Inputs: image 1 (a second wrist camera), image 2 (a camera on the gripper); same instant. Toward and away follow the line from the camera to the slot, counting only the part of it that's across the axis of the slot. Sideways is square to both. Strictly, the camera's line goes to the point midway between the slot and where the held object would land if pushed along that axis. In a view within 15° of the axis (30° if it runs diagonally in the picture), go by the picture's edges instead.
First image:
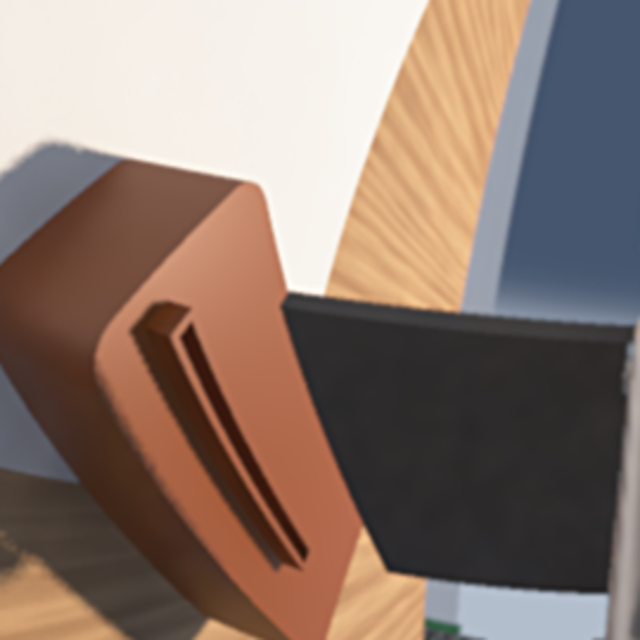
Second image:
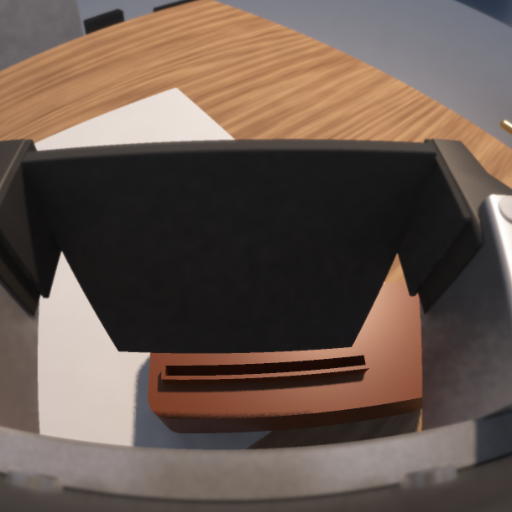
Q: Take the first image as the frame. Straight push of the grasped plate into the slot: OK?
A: Not yet. Tilt the grasped plate's tail end 4.3° down in the image, pivoting on its leading end. Move the grasped plate 4.7 mm down in the image and 9.7 mm away from the camera. Then push it straight in.
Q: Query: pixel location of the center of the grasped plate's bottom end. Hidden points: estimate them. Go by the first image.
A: [342, 467]
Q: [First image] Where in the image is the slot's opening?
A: [253, 470]
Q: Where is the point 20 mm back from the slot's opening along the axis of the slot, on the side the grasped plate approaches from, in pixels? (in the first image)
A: [357, 501]
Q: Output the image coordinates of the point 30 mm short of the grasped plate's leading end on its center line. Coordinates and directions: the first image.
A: [540, 493]
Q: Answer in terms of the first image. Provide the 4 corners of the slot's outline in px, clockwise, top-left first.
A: [192, 319], [309, 550], [304, 564], [178, 337]
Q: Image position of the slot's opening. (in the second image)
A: [267, 368]
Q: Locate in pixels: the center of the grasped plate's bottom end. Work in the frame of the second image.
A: [234, 348]
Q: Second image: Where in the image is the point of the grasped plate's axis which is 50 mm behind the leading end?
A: [229, 222]
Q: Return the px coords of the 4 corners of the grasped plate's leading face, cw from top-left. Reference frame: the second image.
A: [120, 342], [349, 338], [351, 347], [118, 351]
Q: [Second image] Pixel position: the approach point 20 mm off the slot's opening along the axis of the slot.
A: [273, 345]
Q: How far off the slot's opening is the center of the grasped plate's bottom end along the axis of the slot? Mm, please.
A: 20.3 mm
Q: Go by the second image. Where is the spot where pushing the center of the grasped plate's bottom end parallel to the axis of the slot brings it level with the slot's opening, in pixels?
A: [234, 371]
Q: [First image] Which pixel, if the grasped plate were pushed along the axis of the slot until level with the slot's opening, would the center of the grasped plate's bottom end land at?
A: [231, 433]
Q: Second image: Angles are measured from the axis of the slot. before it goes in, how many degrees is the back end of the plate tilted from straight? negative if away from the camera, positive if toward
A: -4.0°
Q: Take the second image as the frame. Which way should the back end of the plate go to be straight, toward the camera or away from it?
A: Toward the camera, by 4.0°.
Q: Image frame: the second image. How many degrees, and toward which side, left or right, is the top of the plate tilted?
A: 1.9 degrees, left
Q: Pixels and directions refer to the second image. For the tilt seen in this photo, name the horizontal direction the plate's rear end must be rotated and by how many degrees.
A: Right, 1.9°
